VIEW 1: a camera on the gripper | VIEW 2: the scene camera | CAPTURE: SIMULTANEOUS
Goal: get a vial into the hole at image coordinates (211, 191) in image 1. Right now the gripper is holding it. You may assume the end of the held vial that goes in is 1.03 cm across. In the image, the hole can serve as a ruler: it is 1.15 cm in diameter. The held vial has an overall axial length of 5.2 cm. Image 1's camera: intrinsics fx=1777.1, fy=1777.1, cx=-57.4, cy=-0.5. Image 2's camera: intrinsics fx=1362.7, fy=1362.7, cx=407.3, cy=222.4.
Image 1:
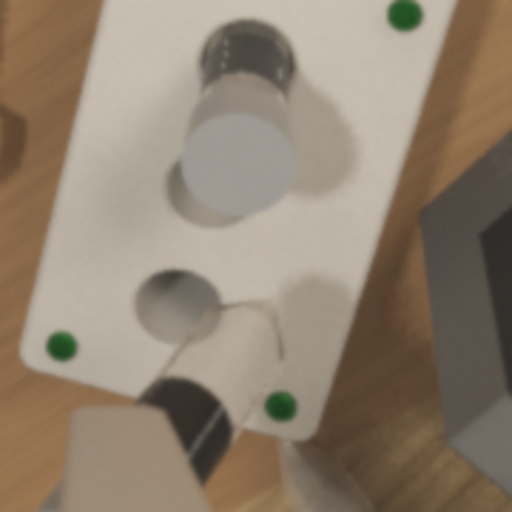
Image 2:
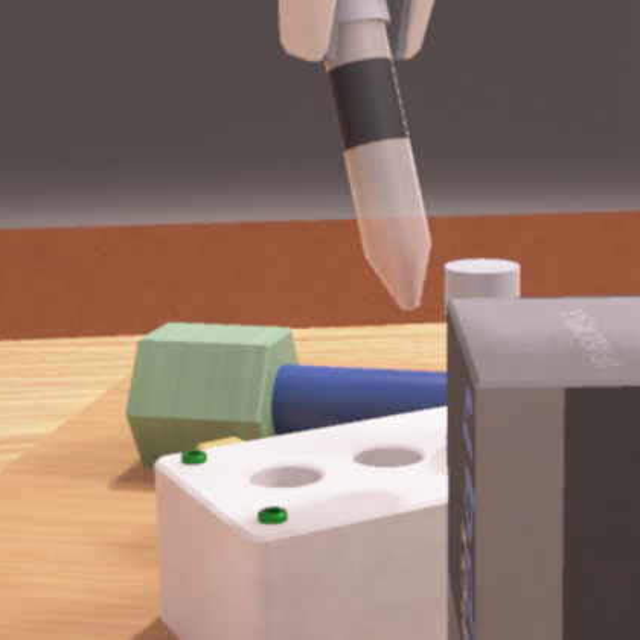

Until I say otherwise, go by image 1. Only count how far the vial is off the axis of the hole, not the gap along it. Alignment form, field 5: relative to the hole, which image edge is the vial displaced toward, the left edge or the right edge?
Right edge

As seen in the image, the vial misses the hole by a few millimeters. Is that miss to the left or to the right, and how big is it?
To the right, 7.8 mm

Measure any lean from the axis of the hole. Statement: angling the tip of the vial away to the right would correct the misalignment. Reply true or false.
false

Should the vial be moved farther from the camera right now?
No

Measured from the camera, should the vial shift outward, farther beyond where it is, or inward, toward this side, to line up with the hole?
Inward
